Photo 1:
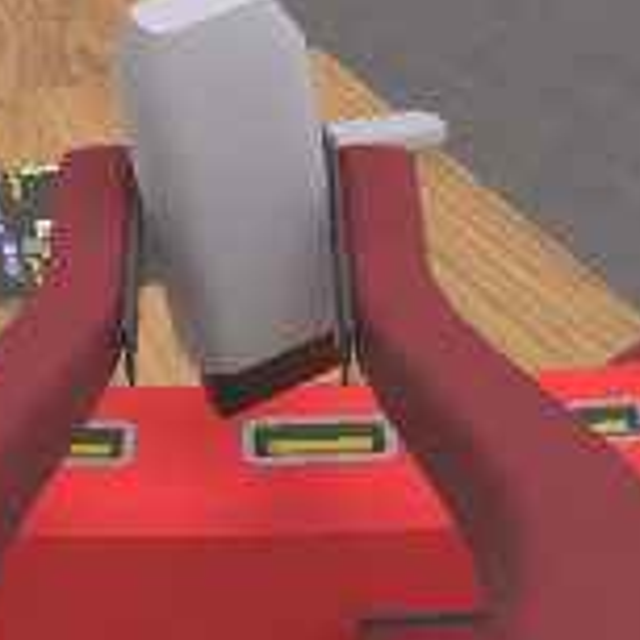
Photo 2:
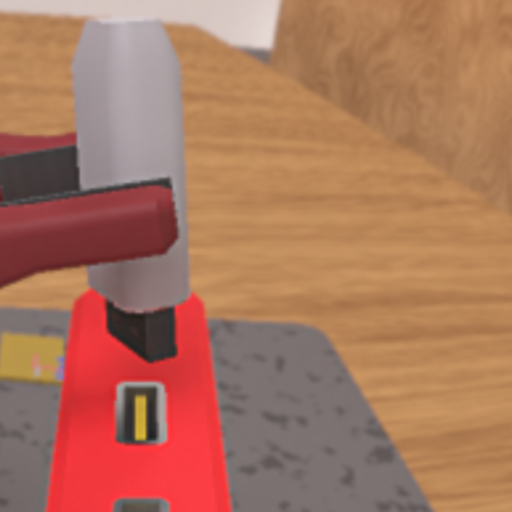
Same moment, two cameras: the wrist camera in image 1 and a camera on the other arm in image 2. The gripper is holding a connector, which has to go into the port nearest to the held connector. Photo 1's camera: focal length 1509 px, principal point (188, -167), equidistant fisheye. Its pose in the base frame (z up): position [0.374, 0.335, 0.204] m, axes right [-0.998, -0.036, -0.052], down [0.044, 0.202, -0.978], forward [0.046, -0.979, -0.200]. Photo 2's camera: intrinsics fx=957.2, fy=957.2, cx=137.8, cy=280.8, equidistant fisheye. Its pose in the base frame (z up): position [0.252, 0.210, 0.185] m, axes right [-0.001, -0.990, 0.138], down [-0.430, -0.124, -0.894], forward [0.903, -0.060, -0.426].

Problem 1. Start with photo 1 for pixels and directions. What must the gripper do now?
Swing the connector's rear end 7 degrees right and 3 degrees to the far side, pivoting on its tip. Roll it 27 degrees clockwise, as seen from its rear end. Shift the connector 4.8 mm right. Then slide it straight in.

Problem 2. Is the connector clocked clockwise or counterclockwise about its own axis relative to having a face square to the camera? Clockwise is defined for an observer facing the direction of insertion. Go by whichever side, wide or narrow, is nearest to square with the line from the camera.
counterclockwise

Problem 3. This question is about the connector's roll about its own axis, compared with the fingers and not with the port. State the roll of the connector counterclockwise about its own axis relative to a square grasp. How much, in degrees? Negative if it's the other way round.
+27
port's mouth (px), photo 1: (319, 439)
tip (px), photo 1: (273, 381)
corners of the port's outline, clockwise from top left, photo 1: (253, 425), (384, 421), (387, 452), (253, 457)
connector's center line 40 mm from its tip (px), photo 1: (209, 64)
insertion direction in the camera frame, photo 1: [0.05, 0.94, 0.33]
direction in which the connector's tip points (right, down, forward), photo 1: [0.17, 0.91, 0.38]
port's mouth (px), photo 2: (140, 412)
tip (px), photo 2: (141, 345)
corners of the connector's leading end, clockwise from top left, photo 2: (105, 333), (134, 326), (178, 357), (148, 365)
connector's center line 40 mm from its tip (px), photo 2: (124, 69)
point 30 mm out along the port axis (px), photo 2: (141, 221)
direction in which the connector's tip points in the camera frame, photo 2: [0.06, 0.94, 0.32]
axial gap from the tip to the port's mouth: 8.5 mm
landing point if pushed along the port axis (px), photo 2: (141, 394)
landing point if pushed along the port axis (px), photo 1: (274, 440)

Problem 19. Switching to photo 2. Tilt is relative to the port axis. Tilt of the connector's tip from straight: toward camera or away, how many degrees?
Toward, 7°

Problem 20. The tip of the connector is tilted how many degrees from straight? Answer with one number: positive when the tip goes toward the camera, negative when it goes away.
+7°
